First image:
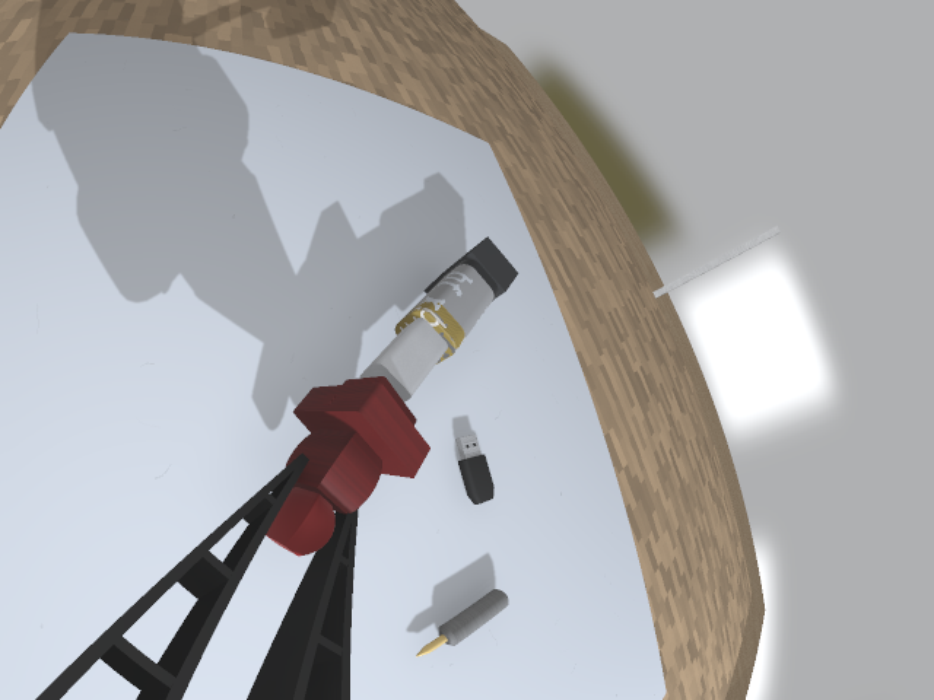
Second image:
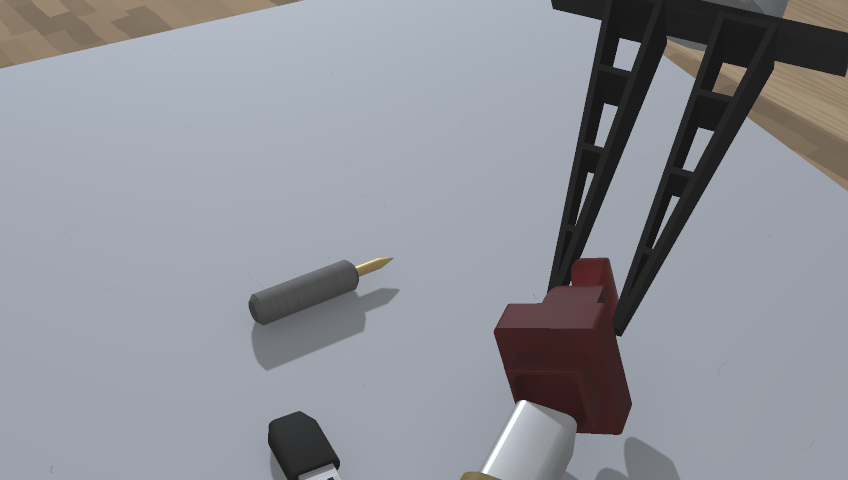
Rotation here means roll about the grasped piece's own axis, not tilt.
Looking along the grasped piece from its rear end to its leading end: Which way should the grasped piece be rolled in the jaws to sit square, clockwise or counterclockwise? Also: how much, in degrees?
counterclockwise, 19°
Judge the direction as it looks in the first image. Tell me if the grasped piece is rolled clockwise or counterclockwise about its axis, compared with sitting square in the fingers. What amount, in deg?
clockwise, 19°
